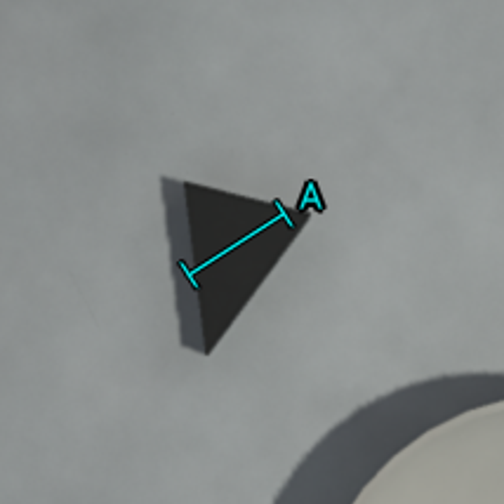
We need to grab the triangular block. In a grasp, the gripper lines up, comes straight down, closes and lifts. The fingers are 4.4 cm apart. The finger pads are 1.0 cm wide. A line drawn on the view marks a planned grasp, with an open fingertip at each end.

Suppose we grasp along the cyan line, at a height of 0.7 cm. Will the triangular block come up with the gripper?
No.
